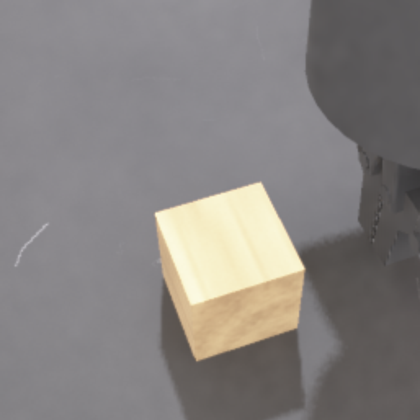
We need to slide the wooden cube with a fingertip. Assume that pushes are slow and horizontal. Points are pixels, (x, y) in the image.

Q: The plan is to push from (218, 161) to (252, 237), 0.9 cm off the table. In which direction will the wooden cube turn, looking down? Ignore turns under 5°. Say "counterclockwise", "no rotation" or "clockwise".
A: clockwise
